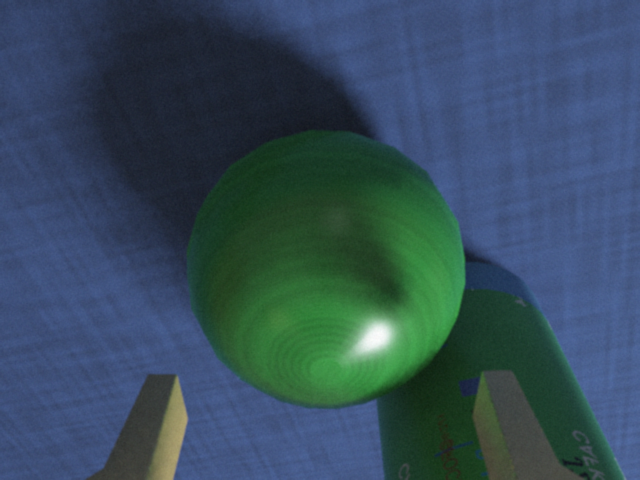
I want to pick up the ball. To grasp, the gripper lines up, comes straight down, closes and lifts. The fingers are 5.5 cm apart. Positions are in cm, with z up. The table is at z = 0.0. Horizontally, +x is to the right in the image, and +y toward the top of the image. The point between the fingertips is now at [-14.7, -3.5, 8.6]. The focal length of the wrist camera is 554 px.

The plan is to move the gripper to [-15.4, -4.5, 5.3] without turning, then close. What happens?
A finger hits the ball on the way in.

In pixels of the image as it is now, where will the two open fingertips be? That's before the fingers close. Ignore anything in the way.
[184, 318] and [407, 316]

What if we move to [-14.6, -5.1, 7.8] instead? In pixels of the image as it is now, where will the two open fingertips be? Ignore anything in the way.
[205, 416] and [460, 414]

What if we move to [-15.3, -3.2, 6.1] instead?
[174, 296] and [421, 293]
